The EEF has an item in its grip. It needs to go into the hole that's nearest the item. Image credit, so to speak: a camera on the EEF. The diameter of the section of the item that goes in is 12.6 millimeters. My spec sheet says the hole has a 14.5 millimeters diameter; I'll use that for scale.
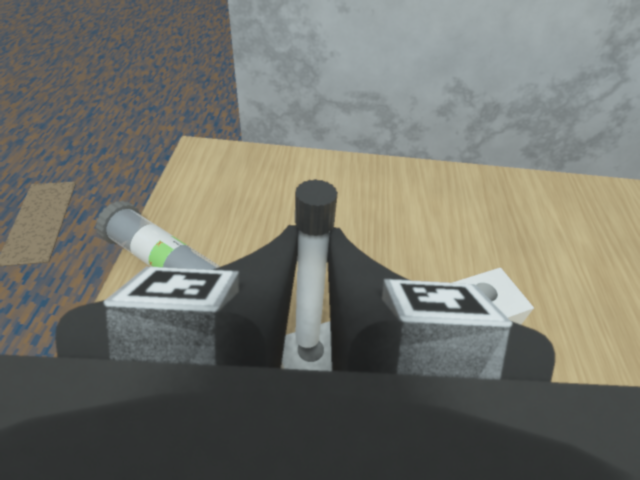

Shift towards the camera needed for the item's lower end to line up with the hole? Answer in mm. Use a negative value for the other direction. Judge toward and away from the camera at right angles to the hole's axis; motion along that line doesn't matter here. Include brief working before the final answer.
Tip at (307,338), hole at (310,349)
Gap along the axis ≈ 9.4 mm
Pushed straight in, it lands at (306,346)
Its miss has a component of 2.7 px farther from the camera
Scale that way ≈ 1.69 px/mm
Offset = 2.7 / 1.69 = 1.6 mm
=> 1.6
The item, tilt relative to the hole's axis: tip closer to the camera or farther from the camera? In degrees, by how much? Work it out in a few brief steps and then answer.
Tip at (307,338)
50 mm back along its center line: (311,276)
If it were straight, that would be at (310,281)
The difference has a component of 5.7 px farther from the camera
At about 1.82 px/mm, that's 5.7 / 1.82 = 3.1 mm
Its rear end leans asin(3.1 / 50) = 4° that way, so its tip points closer to the camera
=> 4° closer
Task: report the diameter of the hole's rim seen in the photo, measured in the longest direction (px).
27
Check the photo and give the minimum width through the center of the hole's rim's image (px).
24
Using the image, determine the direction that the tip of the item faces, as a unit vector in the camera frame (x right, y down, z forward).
[-0.05, 0.71, 0.70]
